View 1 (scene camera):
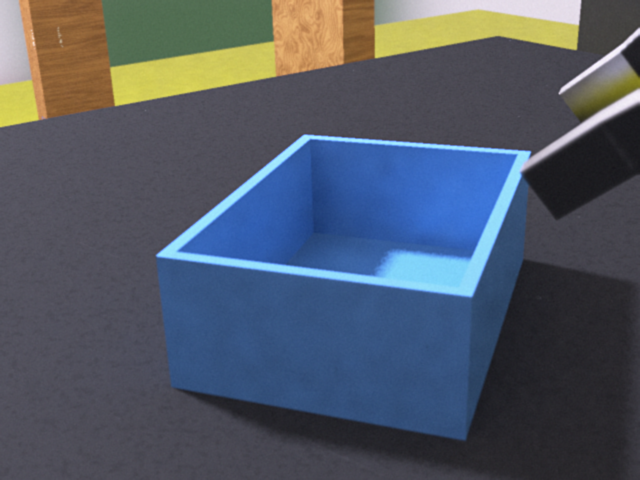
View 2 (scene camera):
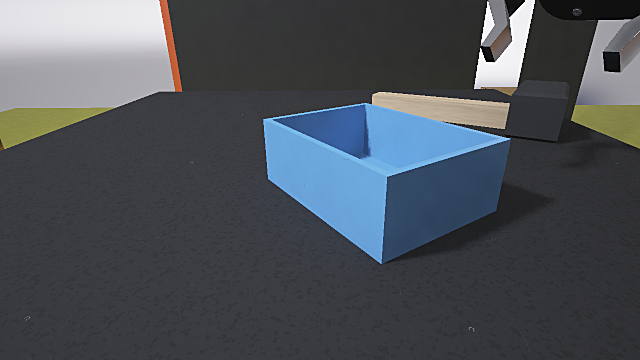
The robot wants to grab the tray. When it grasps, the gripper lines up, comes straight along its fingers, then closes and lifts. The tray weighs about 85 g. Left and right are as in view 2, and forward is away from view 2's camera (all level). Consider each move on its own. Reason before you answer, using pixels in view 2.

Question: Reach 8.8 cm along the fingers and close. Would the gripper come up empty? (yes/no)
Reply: Open fingertips: (397, 170) and (487, 211)
Their height above the table: 2.6 cm
Way in: clear.
The fingers overlap it by 3.4 cm from their tips.
Width at the pads: 0.3 cm
Once gripped, the pads press on it head-on.
Weight: about 85 g
Center of mass: (371, 170)
The pads can hold that.
Answer: no

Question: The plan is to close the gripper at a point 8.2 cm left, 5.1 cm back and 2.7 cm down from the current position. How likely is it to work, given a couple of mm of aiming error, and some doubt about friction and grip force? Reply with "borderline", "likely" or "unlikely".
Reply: Open fingertips: (356, 125) and (452, 159)
Their height above the table: 5.6 cm
Way in: clear.
Between the pads: nothing. They close 1.1 cm to the side of it.
Answer: unlikely
